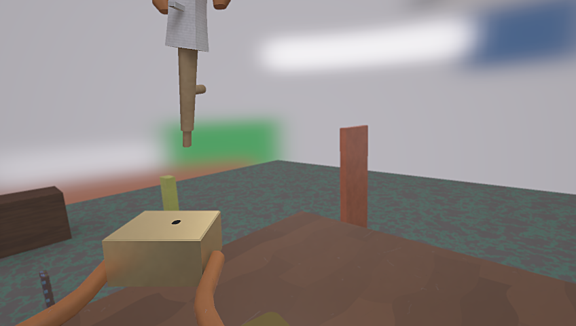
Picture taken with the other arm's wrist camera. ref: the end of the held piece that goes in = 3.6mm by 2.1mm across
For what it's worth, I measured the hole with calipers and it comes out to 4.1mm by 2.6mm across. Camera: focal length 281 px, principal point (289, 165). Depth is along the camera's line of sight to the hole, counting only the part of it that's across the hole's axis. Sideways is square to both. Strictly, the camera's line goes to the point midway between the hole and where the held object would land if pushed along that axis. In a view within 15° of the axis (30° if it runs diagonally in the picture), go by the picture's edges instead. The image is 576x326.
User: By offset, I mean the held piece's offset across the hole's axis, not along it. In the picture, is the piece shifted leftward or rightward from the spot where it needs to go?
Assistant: It's shifted rightward.
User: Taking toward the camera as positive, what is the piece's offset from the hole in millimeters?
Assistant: 2.6 mm
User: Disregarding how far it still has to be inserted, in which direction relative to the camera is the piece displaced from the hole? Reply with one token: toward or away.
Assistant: toward
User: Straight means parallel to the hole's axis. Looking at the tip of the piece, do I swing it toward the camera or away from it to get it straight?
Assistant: Toward
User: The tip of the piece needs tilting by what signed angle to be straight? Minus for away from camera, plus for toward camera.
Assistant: +10°
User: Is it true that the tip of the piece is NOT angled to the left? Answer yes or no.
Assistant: no
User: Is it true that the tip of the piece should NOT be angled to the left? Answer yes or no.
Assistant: yes
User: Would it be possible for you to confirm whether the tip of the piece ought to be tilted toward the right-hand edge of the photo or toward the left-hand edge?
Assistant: It ought to be tilted toward the right-hand edge.
